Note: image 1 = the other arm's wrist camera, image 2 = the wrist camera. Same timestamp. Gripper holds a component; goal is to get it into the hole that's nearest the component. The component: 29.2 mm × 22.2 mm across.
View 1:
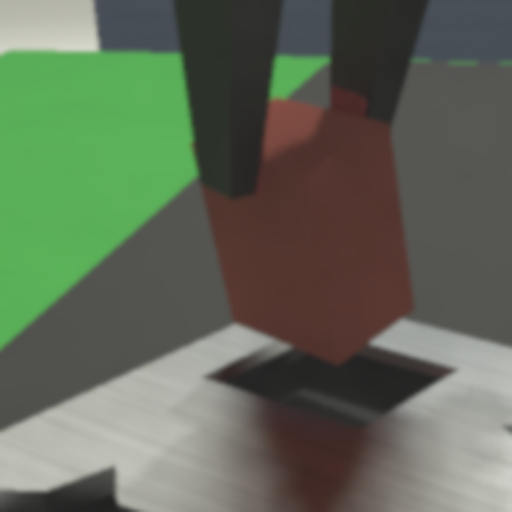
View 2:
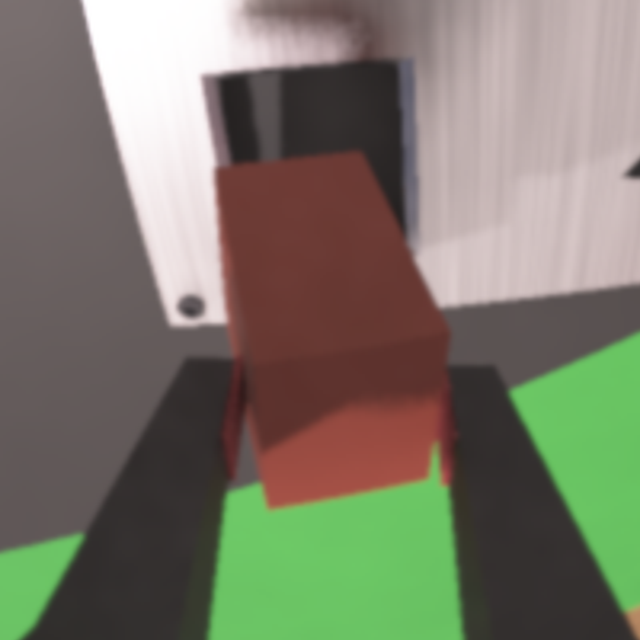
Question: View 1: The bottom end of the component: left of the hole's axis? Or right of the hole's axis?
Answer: left
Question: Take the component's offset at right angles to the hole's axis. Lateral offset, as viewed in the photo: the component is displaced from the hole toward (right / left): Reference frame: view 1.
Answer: Left
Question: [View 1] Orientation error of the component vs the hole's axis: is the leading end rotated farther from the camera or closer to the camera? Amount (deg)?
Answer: 9.5° farther
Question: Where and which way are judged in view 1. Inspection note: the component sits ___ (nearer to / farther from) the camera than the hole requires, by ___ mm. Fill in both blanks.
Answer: Farther from, 7.5 mm
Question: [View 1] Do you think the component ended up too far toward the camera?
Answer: No
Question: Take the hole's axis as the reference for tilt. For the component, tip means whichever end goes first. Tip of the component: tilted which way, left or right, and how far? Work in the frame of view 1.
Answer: 7.4° to the right
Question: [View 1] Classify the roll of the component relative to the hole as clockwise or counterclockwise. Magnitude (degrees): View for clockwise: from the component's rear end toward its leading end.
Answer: 5.8° clockwise
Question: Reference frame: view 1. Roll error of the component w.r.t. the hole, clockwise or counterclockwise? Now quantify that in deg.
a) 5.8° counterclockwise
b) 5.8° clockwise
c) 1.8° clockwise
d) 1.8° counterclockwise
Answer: b
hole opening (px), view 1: (330, 373)
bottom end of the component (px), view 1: (323, 316)
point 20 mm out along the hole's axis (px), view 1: (327, 277)
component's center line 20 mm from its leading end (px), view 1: (306, 226)
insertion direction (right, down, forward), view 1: [0.01, 0.88, 0.47]
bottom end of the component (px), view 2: (289, 238)
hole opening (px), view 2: (317, 172)
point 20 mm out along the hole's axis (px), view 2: (318, 254)
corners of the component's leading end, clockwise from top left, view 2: (212, 167), (361, 151), (355, 296), (225, 314)
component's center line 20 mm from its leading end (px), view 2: (317, 326)
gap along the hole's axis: 9.0 mm
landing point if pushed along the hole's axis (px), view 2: (290, 202)
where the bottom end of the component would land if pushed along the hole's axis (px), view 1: (324, 358)
